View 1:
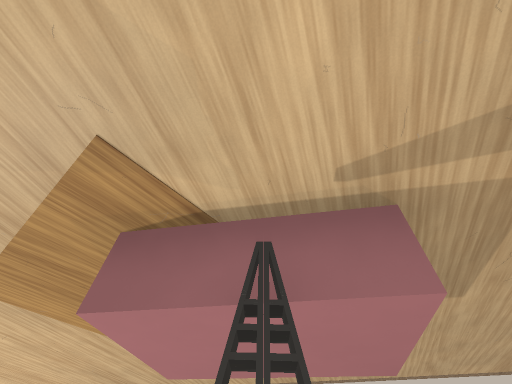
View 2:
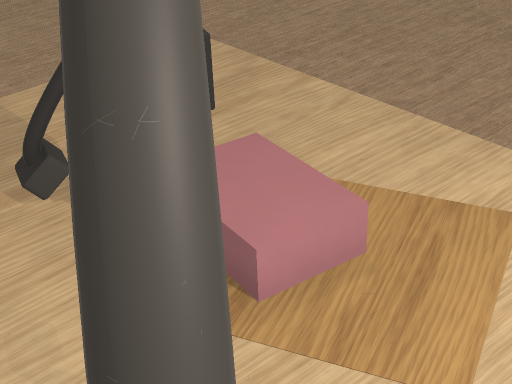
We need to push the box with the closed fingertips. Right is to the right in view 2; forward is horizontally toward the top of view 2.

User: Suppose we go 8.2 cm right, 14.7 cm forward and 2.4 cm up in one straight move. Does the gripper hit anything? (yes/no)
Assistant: yes
